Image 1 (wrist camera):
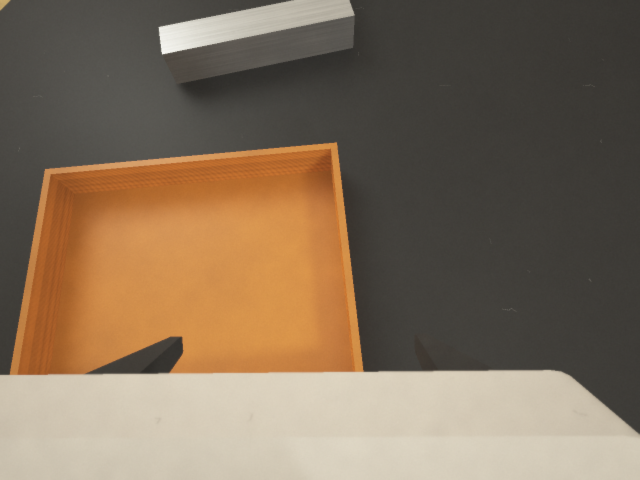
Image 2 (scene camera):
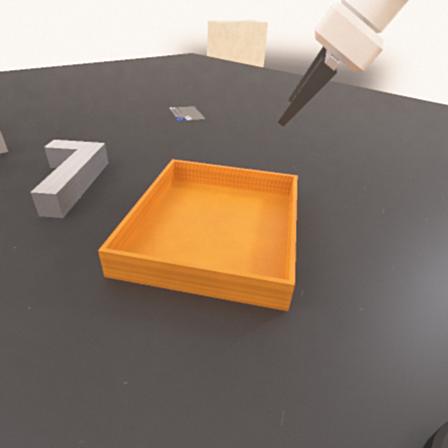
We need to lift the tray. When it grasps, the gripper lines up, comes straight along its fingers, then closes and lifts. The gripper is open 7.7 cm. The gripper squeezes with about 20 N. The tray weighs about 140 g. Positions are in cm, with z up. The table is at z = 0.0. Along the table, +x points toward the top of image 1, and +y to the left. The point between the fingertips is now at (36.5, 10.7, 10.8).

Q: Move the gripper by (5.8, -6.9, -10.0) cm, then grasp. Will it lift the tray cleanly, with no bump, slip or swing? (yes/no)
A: no

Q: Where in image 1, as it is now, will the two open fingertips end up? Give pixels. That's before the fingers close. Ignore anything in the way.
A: (364, 267) and (494, 265)

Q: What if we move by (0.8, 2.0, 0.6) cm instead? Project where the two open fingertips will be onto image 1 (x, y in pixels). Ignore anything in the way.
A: (120, 317) and (353, 314)

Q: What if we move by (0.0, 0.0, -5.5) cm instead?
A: (223, 360) and (393, 358)

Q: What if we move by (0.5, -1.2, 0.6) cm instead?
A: (213, 326) and (452, 323)

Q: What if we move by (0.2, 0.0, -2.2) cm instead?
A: (202, 346) and (404, 343)
